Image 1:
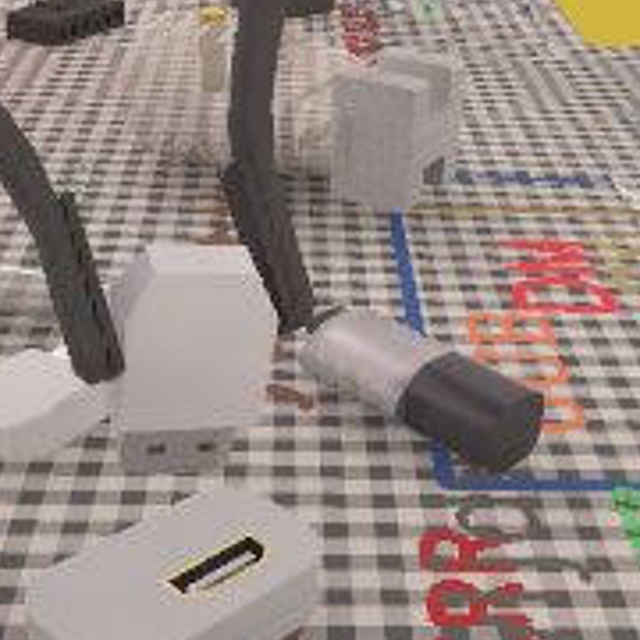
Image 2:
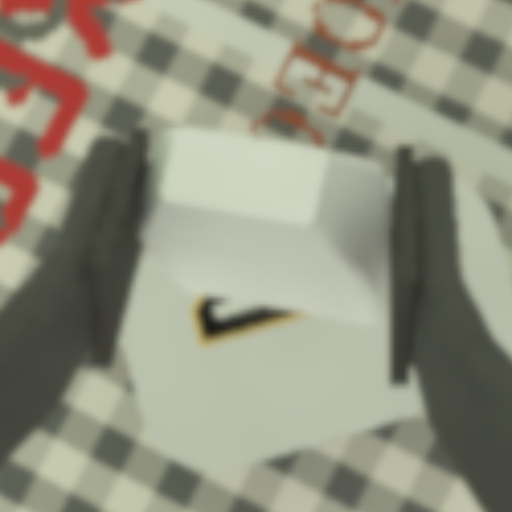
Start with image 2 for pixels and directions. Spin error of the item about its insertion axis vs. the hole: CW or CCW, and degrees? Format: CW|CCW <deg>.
CW 28
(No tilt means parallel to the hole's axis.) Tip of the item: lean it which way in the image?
Left
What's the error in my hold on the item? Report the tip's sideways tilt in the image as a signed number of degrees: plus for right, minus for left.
4°
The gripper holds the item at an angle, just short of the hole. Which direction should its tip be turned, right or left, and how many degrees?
Left, 4 degrees
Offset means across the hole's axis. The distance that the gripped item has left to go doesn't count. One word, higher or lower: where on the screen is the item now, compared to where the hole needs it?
lower
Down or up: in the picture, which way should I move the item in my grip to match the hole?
up
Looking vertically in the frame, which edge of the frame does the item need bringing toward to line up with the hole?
The top edge
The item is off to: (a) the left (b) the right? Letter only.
b
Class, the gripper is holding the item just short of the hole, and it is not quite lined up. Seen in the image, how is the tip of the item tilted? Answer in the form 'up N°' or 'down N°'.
down 10°
